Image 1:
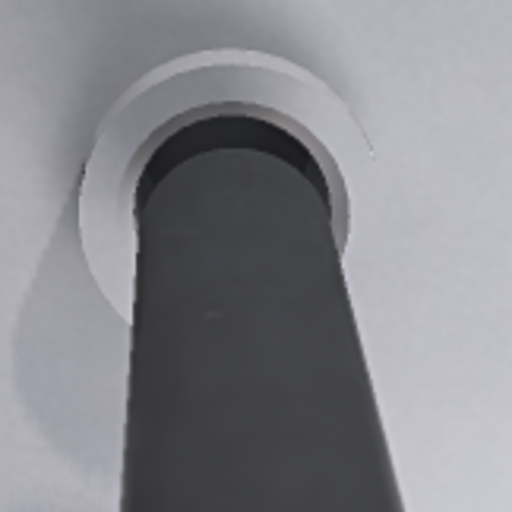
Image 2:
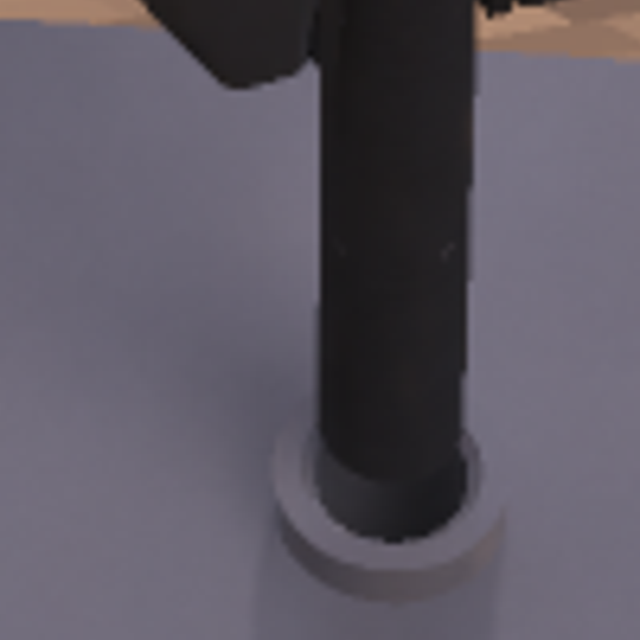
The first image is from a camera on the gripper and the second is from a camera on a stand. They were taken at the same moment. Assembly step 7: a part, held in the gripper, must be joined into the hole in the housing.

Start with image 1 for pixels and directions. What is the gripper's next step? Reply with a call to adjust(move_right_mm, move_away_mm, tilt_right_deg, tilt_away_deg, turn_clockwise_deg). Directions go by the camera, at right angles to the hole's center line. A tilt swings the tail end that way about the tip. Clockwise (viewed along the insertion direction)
adjust(0.0, 0.2, 0, 0, 0)
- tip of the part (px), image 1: [235, 244]
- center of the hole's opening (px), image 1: [233, 218]
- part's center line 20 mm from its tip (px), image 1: [245, 354]
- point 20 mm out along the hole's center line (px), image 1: [242, 317]
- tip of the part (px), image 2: [390, 421]
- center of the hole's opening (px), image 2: [391, 469]
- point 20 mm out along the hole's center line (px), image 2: [393, 330]
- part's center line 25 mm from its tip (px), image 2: [394, 243]
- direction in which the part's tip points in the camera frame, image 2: [0.10, 0.66, 0.74]
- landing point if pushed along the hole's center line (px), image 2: [389, 467]
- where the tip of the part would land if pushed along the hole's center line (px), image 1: [232, 214]
